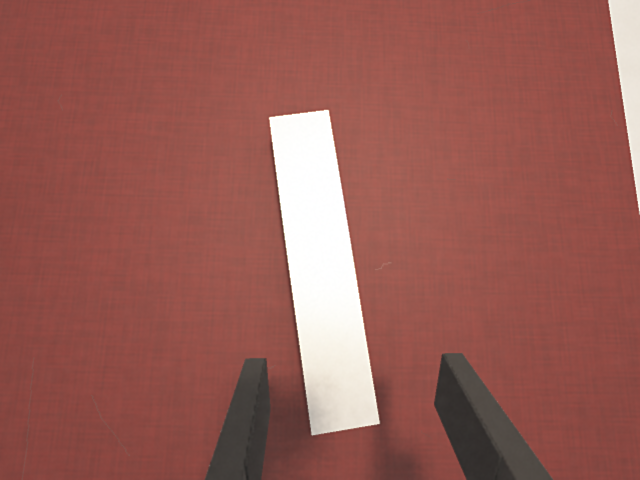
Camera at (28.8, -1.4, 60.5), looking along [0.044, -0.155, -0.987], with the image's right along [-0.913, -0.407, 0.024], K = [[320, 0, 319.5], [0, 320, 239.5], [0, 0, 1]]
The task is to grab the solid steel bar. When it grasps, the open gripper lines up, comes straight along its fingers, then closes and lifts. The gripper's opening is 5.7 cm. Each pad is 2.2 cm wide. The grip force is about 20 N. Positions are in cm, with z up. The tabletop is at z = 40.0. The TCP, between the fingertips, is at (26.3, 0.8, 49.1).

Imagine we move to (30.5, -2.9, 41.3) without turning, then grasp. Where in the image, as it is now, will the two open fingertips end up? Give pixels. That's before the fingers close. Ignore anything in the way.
(249, 256) and (344, 255)

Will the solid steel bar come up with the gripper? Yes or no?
No
